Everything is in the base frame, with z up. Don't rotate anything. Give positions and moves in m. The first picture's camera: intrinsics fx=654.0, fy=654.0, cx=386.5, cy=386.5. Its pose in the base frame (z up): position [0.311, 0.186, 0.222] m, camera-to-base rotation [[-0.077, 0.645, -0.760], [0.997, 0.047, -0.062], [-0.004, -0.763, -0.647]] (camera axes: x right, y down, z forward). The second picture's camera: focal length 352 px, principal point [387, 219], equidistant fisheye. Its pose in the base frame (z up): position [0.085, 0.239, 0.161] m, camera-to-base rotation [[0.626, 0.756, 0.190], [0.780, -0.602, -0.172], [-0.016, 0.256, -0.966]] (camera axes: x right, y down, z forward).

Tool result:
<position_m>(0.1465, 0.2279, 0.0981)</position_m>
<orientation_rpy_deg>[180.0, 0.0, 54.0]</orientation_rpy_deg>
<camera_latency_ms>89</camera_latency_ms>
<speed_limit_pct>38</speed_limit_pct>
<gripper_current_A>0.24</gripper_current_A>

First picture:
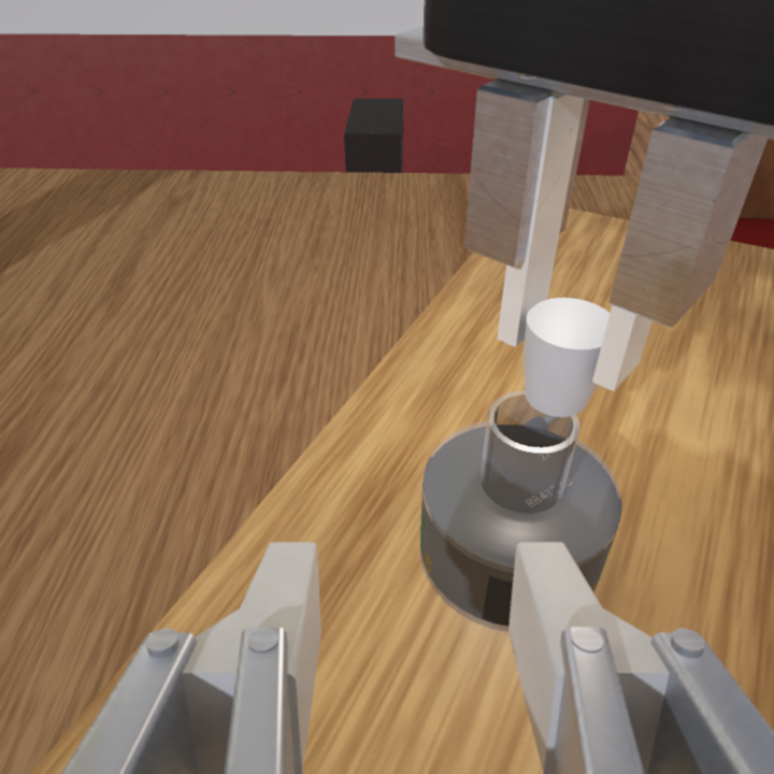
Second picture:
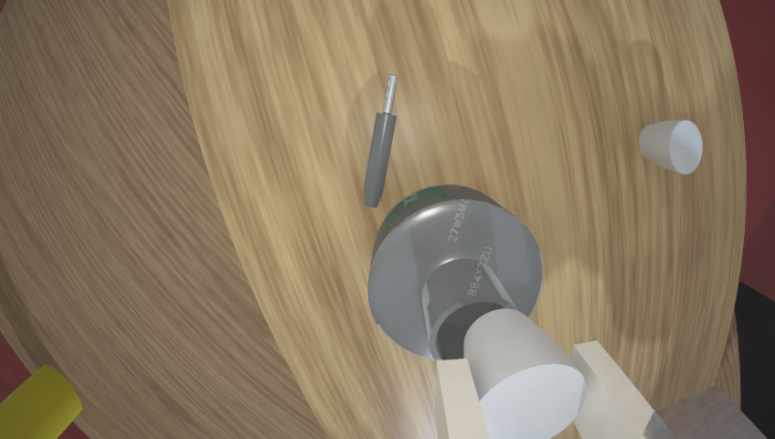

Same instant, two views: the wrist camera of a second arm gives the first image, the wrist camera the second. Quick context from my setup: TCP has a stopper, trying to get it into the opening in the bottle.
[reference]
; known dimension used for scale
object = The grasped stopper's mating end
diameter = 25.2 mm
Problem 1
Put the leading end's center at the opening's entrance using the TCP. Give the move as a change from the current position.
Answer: (0.0021, -0.0062, -0.0091)
